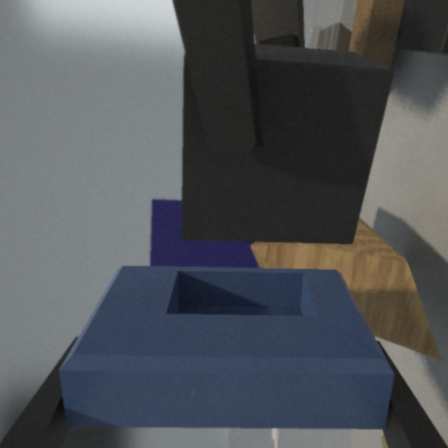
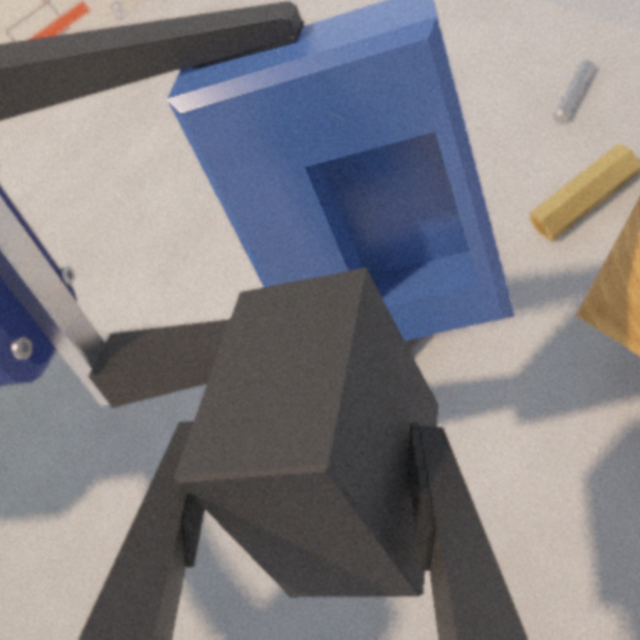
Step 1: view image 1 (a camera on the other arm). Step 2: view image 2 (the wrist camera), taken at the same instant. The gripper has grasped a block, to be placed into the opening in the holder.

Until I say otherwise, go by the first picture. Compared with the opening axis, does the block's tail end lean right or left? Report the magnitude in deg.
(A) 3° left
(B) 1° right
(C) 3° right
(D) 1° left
C

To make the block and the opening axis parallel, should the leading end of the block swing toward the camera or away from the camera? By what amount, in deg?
9° toward

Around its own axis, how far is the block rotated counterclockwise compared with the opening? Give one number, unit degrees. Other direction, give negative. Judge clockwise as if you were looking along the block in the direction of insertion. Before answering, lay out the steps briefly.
Across its leading end, its midline runs from (185, 215) to (335, 220)
Matched to the opening, that would run from (185, 212) to (336, 223)
So it's rolled about 4° counterclockwise
So: 4

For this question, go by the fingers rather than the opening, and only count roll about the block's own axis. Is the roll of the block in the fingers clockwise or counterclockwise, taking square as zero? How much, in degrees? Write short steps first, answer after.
Across its leading end, its midline runs from (185, 215) to (335, 220)
Square in the fingers, that would run from (193, 201) to (337, 236)
So it's rolled about 26° counterclockwise
So: 26° counterclockwise

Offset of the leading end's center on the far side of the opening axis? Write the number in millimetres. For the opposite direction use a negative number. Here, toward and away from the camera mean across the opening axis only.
-10.5

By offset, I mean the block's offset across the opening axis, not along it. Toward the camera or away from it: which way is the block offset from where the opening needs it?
Toward
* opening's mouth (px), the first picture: (241, 291)
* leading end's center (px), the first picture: (261, 217)
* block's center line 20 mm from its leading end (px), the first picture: (272, 125)
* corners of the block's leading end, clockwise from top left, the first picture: (186, 195), (324, 200), (349, 244), (184, 240)
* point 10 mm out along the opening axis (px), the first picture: (242, 255)
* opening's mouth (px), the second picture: (397, 229)
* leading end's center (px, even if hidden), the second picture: (344, 348)
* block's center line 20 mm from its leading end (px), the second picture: (322, 456)
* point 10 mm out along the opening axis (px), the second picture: (398, 264)
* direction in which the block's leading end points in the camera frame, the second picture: [0.16, -0.68, 0.72]
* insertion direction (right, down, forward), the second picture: [0.03, -0.61, 0.79]
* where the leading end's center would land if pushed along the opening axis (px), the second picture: (347, 258)
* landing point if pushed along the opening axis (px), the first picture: (257, 313)
